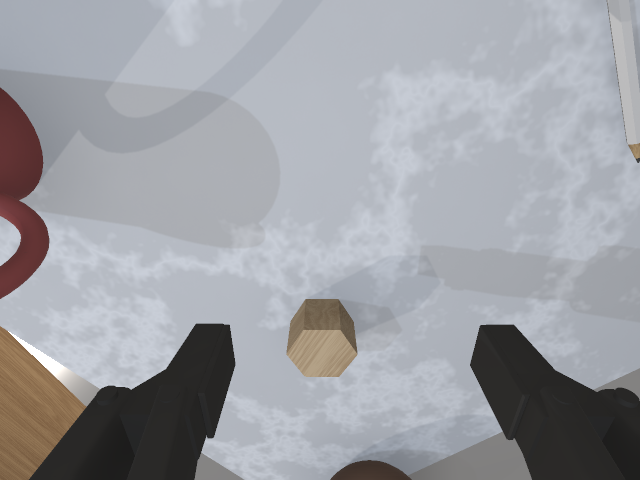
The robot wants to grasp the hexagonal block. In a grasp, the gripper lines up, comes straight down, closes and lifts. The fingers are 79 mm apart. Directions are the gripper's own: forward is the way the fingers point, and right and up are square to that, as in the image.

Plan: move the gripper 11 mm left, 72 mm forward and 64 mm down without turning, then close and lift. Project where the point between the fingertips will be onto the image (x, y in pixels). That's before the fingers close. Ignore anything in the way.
[321, 340]

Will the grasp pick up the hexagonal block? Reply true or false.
true
